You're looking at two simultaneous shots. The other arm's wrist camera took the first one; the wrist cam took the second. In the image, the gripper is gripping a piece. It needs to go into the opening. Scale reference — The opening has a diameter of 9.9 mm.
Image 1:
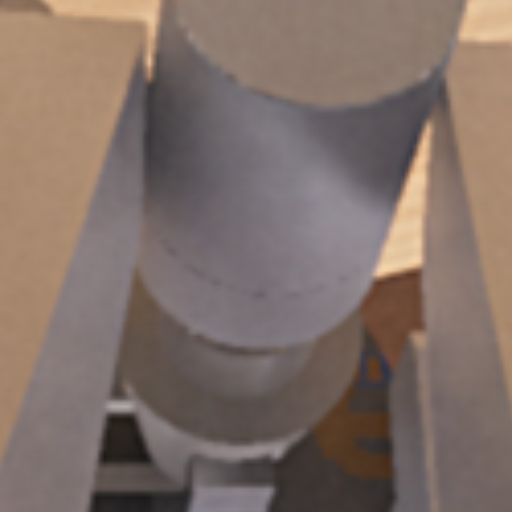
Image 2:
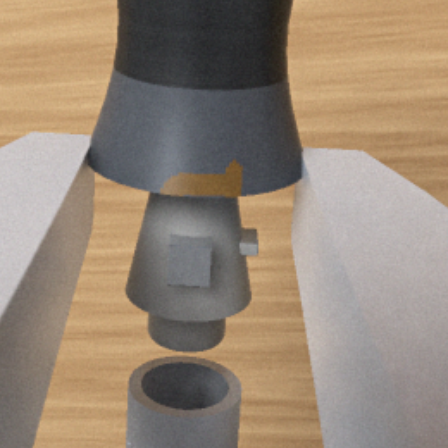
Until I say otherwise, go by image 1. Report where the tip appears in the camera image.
(246, 282)
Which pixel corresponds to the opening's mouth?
(255, 228)
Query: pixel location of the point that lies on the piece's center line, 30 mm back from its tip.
(196, 485)
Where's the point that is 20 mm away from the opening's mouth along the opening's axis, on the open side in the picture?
(218, 384)
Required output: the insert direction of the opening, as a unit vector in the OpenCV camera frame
[0.12, -0.56, -0.82]
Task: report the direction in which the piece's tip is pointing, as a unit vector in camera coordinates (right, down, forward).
[0.12, -0.56, -0.82]
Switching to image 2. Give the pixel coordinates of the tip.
(186, 333)
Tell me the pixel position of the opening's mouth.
(184, 385)
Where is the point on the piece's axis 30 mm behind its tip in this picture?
(200, 69)
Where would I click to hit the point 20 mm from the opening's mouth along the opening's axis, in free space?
(194, 217)
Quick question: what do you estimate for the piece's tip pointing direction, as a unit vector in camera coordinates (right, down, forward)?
[-0.05, 0.97, 0.23]
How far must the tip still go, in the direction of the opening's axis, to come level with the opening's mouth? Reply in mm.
6.3 mm
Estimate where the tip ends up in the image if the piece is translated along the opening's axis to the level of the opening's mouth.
(183, 384)
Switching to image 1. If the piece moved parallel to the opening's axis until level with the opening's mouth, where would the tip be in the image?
(259, 228)
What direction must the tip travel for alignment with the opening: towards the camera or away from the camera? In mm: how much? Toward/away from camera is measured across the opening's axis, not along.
Towards, 0.1 mm
